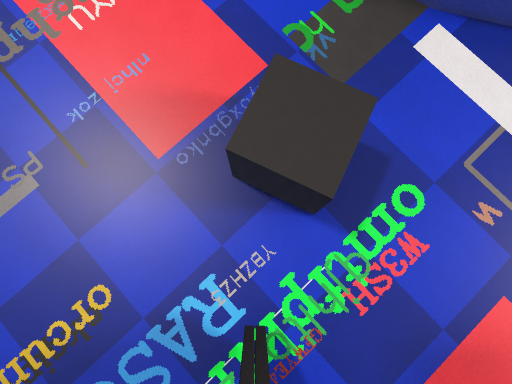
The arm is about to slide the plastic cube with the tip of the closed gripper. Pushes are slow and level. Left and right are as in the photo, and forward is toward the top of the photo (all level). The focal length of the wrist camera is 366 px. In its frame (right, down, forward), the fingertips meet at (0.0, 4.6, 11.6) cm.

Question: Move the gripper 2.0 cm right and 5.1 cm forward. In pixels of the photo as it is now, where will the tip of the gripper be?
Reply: (314, 180)

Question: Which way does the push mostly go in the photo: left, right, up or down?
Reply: up

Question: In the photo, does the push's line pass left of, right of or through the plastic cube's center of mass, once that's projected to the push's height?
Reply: Right of it

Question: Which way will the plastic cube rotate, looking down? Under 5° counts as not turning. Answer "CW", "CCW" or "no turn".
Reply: CCW
